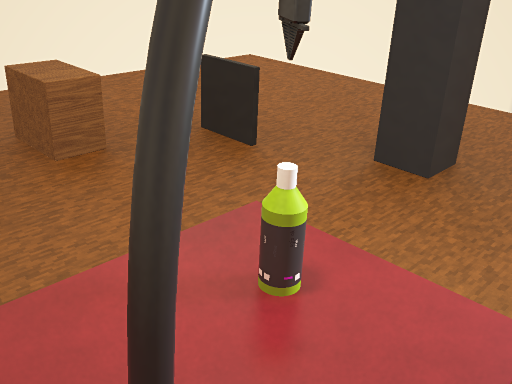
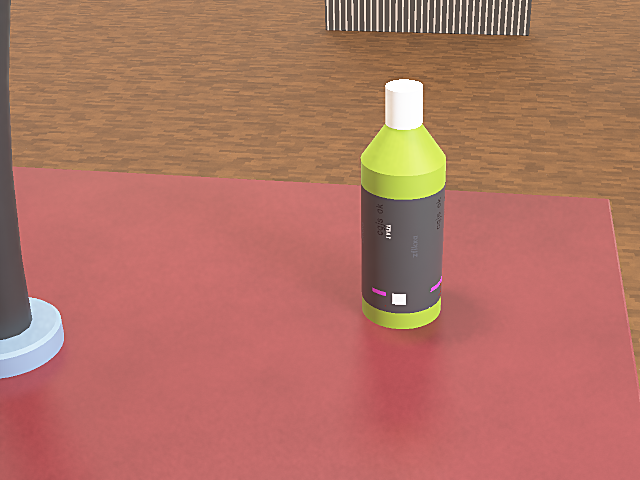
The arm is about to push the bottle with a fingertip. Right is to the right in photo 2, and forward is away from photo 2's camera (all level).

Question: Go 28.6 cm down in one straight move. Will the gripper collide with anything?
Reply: Yes.
